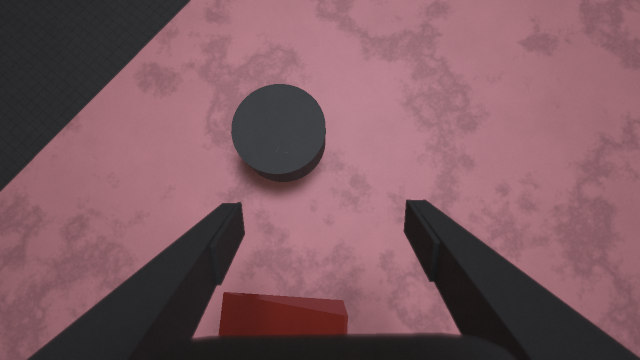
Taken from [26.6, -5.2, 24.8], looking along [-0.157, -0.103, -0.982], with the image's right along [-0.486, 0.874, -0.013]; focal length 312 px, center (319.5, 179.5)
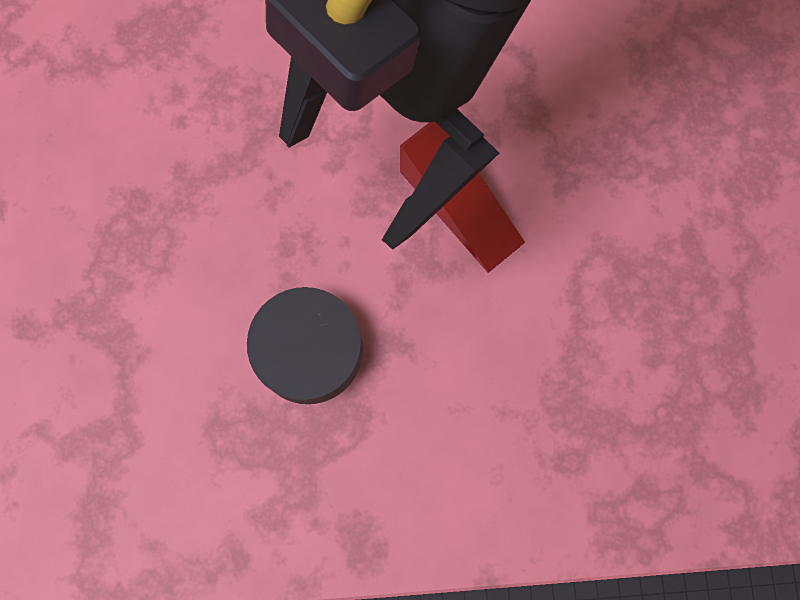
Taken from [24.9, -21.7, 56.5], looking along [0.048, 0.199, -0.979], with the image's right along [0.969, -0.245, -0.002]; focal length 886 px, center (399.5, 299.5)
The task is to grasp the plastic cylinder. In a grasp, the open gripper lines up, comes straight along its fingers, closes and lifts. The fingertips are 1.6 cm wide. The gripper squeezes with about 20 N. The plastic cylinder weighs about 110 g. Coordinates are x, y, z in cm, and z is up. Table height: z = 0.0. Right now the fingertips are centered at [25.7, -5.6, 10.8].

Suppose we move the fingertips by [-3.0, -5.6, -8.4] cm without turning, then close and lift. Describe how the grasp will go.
It's held firmly, and lifts cleanly.

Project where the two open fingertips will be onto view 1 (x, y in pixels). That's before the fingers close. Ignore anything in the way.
[230, 154] and [326, 152]

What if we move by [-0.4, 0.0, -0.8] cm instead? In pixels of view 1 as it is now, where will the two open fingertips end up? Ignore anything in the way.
[252, 211] and [404, 209]

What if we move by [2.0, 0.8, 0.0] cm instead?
[235, 267] and [401, 265]

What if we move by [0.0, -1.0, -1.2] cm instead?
[233, 210] and [380, 207]

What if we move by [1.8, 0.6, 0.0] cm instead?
[234, 260] and [398, 258]

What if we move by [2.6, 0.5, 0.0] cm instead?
[222, 275] and [388, 273]

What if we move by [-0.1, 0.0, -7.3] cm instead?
[271, 224] and [377, 222]

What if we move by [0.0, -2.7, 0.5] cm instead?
[188, 187] and [351, 184]

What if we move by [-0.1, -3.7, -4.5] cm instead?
[210, 192] and [330, 190]
